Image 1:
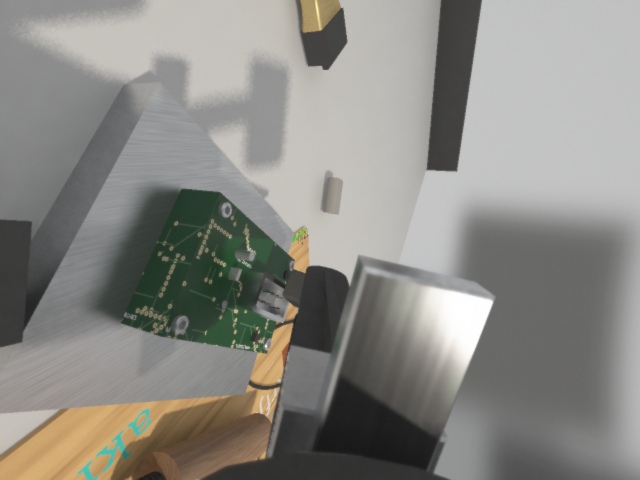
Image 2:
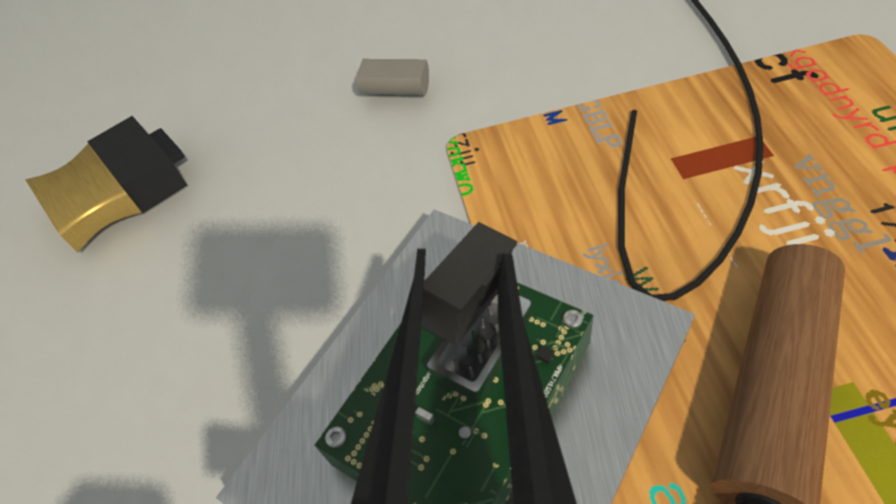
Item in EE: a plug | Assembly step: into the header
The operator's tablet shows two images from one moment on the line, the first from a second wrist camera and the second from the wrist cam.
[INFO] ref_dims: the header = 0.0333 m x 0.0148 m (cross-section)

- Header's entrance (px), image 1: (274, 299)
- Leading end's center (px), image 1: (293, 288)
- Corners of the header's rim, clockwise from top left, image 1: (265, 277), (290, 293), (283, 318), (255, 306)
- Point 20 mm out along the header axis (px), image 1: (309, 307)
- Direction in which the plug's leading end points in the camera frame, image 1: [-0.93, -0.30, 0.22]
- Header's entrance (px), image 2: (480, 333)
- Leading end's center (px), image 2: (464, 302)
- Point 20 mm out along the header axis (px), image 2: (475, 302)
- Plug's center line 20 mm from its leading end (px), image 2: (470, 263)
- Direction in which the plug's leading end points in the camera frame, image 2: [-0.07, 0.67, 0.74]
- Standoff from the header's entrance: 6.3 mm
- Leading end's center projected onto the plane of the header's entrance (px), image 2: (466, 312)
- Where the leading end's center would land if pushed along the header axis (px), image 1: (283, 286)
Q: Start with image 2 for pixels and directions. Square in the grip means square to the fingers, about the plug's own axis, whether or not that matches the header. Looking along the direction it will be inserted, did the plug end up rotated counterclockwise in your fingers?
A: No
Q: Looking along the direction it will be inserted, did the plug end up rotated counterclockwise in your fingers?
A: No
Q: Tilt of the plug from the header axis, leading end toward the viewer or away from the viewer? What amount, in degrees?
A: Toward, 5 degrees
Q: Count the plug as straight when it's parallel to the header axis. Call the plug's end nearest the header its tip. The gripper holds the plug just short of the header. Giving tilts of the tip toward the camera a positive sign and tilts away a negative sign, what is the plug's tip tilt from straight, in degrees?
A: +5°
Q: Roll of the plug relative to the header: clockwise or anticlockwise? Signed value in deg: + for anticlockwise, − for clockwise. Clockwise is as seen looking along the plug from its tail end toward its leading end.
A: -1
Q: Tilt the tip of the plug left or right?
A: Right
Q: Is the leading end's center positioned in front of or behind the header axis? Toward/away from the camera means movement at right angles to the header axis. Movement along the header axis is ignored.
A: Behind
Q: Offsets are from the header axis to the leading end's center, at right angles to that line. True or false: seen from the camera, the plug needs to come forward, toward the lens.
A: True
